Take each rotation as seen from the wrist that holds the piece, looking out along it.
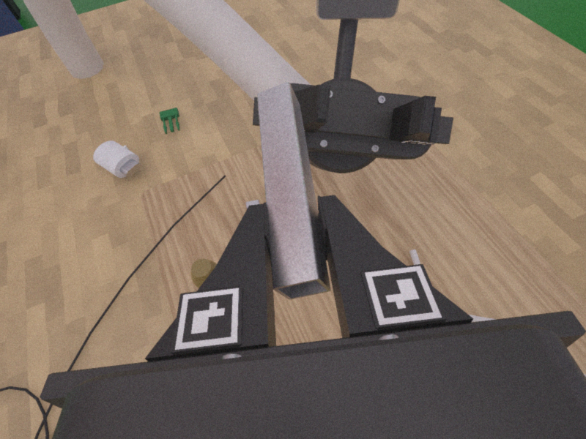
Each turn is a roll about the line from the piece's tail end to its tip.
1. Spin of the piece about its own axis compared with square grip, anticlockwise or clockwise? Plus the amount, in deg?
anticlockwise, 17°
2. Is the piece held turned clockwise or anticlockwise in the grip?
anticlockwise
